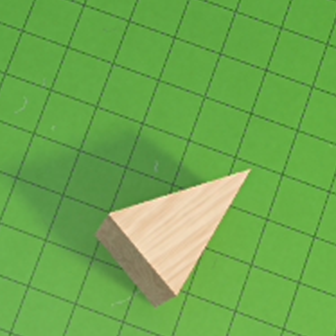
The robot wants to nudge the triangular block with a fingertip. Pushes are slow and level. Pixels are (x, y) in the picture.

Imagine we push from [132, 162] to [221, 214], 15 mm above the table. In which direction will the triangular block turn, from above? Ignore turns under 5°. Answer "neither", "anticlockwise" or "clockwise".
clockwise
